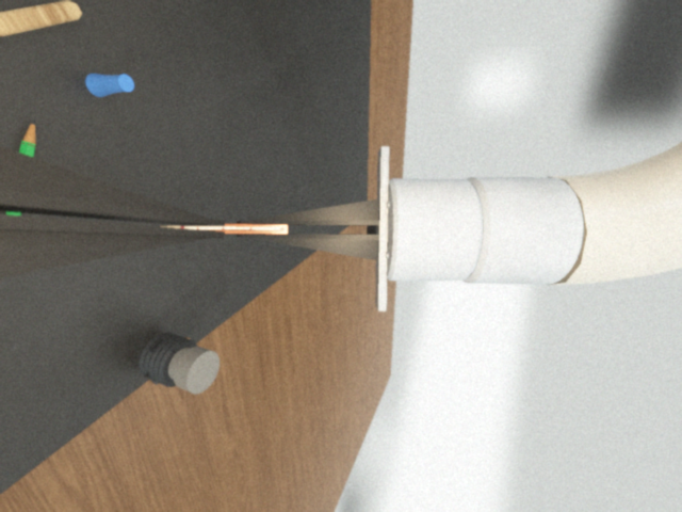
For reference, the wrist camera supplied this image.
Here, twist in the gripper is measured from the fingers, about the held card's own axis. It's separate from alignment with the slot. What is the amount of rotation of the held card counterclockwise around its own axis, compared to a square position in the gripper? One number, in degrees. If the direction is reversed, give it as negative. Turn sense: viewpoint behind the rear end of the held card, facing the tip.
0

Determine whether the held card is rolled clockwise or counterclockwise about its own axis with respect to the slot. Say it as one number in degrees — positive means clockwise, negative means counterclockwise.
0

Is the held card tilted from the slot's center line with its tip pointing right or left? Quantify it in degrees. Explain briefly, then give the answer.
Tip at [238, 228]
50 mm back along its center line: [223, 228]
If it were straight, that would be at [223, 228]
The difference has a component of 0.0 px right
At about 2.24 px/mm, that's 0.0 / 2.24 = 0.0 mm
Its rear end leans asin(0.0 / 50) = 0° that way
Answer: 0°

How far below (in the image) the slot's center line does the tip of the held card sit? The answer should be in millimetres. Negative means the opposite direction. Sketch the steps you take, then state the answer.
Tip at [238, 228], slot at [243, 228]
Gap along the axis ≈ 21.1 mm
Pushed straight in, it lands at [243, 228]
Its miss has a component of 0.0 px up in the image
Scale that way ≈ 1.48 px/mm
Offset = 0.0 / 1.48 = 0.0 mm
Answer: 0.0
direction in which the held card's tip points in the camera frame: [-0.15, -0.07, 0.99]
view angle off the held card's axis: 8°
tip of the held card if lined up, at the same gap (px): [238, 228]
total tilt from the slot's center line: 0°
